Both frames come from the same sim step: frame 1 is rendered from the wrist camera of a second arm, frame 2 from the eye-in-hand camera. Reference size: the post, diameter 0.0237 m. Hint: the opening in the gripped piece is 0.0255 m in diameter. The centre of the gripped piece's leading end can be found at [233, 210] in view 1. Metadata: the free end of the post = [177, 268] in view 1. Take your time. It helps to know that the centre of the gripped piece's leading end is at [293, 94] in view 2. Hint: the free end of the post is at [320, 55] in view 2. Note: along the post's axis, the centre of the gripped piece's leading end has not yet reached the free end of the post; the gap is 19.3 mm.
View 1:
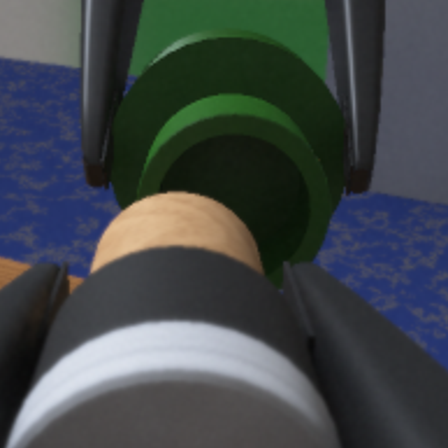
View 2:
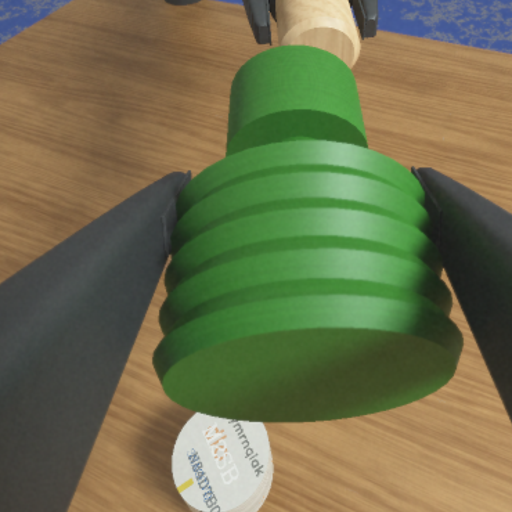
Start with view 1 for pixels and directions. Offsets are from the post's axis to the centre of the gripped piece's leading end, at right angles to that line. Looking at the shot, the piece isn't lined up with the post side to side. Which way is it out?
Right

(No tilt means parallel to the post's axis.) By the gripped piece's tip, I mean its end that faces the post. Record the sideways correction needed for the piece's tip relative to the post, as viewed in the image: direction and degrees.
Right, 2°

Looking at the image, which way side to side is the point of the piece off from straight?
Left

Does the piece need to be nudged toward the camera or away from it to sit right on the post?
Away from it

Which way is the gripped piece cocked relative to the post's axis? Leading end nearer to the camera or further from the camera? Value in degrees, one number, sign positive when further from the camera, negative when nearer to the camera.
-1
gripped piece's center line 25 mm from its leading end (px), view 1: [229, 175]
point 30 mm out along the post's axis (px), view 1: [178, 207]
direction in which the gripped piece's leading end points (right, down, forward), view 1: [-0.02, 0.27, -0.96]
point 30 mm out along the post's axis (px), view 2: [334, 129]
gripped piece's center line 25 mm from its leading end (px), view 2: [298, 171]
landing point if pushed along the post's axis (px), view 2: [288, 49]
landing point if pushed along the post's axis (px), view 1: [241, 250]
